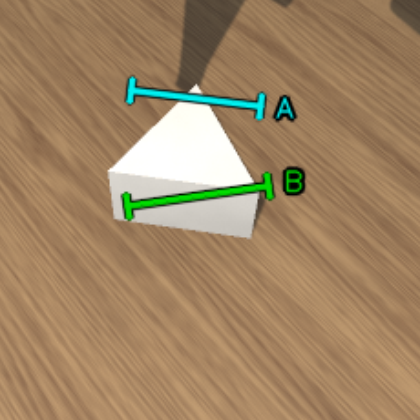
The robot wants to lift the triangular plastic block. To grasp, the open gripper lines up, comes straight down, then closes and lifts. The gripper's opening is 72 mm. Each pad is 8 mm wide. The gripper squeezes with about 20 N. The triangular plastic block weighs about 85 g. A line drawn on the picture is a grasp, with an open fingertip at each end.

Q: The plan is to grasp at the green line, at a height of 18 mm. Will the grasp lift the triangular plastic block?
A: No.
